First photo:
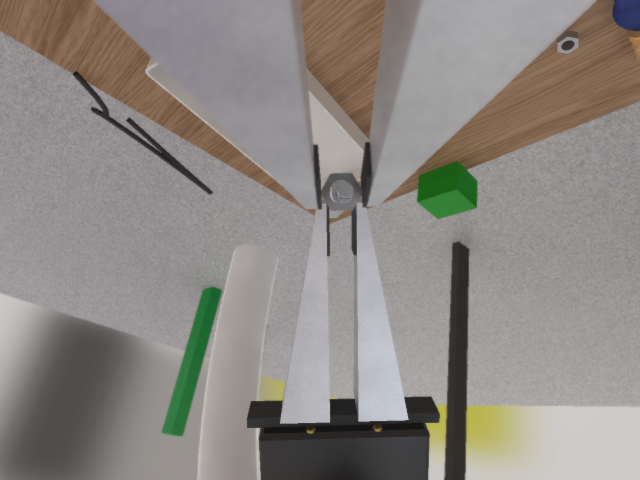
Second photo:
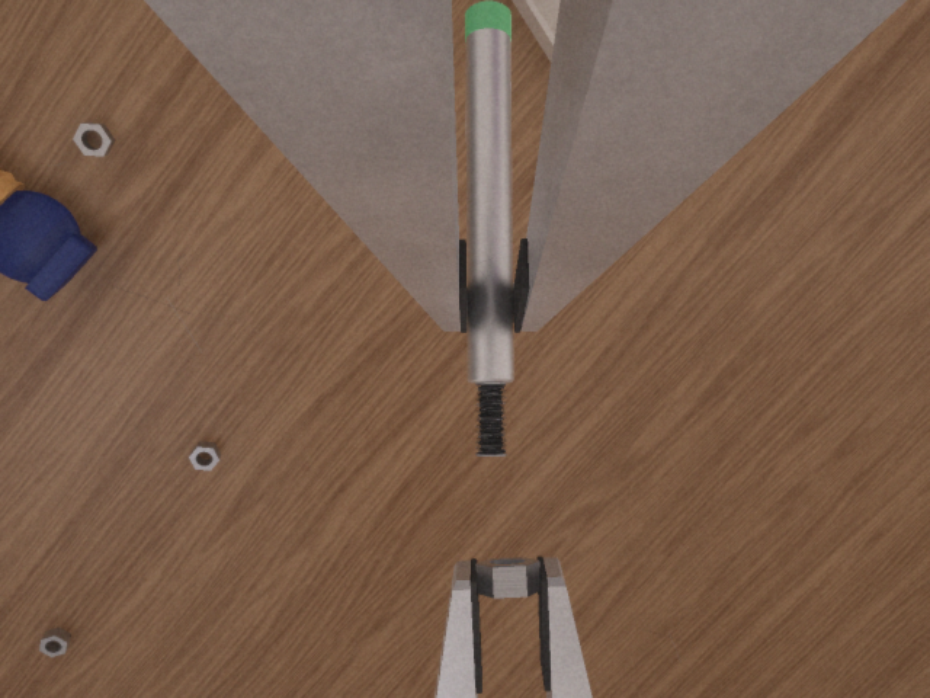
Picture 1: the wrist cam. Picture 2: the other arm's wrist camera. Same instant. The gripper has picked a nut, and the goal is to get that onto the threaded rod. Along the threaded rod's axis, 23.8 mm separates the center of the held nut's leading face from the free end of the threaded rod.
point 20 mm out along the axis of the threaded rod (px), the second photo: [491, 541]
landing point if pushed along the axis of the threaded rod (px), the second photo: [506, 457]
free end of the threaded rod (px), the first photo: [345, 188]
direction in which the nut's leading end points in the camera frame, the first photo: [0.02, -0.06, 1.00]
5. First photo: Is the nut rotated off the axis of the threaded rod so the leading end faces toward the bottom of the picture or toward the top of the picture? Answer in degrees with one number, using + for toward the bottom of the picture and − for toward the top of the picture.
-4
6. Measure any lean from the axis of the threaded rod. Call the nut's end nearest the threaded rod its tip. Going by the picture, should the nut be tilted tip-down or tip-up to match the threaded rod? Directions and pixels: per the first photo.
tip-down
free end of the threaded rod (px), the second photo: [491, 455]
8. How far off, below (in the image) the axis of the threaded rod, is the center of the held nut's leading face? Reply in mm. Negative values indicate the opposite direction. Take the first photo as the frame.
4.4
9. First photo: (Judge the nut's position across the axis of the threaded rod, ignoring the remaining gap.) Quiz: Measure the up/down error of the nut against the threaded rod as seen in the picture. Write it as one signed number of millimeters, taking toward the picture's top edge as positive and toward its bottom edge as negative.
-4.4 mm
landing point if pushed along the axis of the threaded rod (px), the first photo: [337, 199]
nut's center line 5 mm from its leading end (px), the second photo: [508, 584]
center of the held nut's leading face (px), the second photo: [507, 561]
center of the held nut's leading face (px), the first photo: [341, 192]
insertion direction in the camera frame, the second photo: [0.00, -1.00, 0.10]
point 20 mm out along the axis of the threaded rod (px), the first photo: [349, 181]
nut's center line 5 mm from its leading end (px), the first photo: [341, 192]
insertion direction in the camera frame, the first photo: [-0.02, 0.01, 1.00]
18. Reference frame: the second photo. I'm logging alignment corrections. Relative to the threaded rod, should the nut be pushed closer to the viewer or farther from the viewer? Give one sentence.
It should be pushed farther from the viewer.
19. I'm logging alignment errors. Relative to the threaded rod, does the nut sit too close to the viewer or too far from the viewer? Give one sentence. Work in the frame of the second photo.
It sits too close to the viewer.
